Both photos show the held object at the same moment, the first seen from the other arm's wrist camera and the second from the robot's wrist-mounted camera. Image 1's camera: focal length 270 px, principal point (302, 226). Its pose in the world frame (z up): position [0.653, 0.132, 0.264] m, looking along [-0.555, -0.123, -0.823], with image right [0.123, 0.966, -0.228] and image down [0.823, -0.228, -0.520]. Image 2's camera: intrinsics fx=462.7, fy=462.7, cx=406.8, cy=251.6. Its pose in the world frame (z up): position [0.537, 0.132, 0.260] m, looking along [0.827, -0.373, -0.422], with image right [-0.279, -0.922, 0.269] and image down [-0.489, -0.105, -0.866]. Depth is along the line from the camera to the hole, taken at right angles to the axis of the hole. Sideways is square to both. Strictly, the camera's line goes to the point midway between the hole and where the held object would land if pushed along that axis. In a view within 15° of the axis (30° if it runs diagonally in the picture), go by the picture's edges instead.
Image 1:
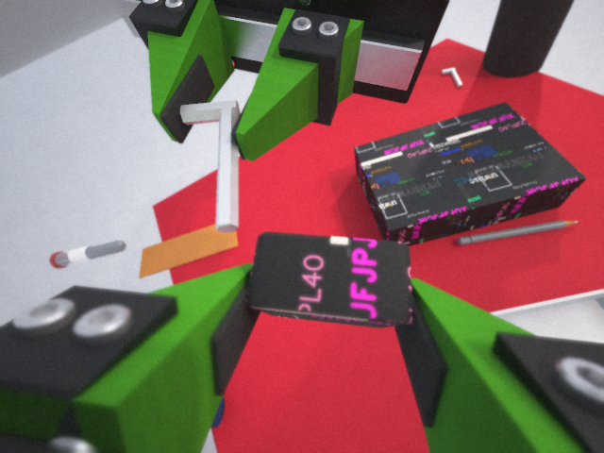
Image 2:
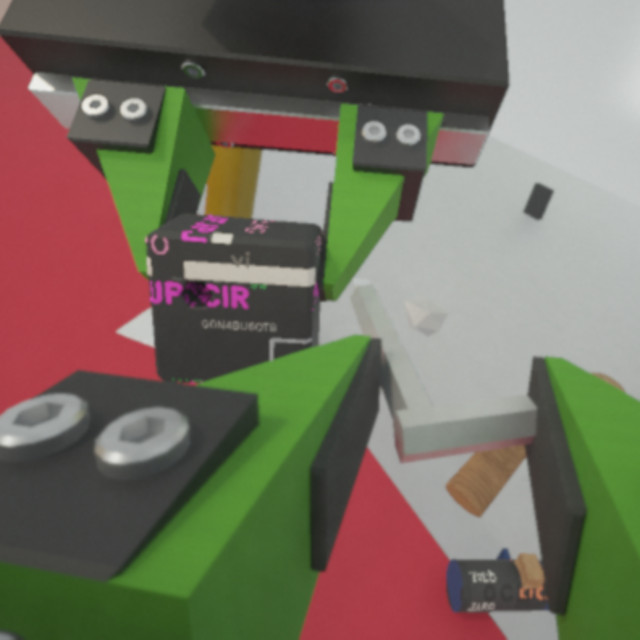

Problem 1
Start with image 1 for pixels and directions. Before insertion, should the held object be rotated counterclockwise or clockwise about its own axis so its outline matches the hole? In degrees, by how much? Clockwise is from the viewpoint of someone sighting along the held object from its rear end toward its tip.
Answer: clockwise, 2°
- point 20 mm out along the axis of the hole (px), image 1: (360, 185)

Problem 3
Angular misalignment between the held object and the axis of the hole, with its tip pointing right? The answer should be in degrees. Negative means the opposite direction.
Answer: 12

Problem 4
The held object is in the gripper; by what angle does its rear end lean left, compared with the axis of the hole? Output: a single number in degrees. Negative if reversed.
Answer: 12

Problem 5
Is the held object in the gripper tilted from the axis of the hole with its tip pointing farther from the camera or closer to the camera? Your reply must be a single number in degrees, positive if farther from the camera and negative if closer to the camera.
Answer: -2
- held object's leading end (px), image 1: (226, 229)
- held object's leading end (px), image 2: (364, 296)
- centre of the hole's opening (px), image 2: (195, 294)
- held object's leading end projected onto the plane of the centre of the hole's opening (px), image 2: (364, 290)
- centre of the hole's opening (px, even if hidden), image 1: (358, 254)
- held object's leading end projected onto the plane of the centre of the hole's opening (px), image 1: (224, 239)
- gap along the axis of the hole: 3 mm
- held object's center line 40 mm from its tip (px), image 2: (419, 427)
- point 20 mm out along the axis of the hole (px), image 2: (149, 343)
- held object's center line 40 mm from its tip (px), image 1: (228, 113)
